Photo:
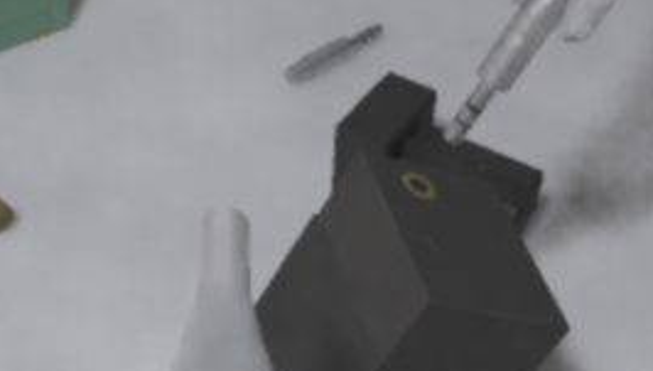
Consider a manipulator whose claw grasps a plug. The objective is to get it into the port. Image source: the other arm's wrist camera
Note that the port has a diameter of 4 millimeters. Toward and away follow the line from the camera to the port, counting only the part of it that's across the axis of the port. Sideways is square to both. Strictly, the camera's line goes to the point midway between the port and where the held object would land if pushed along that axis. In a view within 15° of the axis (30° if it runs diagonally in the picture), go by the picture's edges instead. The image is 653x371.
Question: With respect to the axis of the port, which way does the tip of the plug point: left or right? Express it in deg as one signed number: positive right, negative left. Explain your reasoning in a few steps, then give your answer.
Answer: Tip at [450, 140]
20 mm back along its center line: [512, 52]
If it were straight, that would be at [511, 51]
The difference has a component of 0.8 px right
At about 5.92 px/mm, that's 0.8 / 5.92 = 0.1 mm
Its back end leans asin(0.1 / 20) = 0° that way
So: 0
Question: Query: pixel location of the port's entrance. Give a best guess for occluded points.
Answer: [418, 185]
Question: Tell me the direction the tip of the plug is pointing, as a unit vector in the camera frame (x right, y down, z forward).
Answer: [-0.43, 0.70, 0.57]
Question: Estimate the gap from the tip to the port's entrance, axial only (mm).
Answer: 11.1 mm
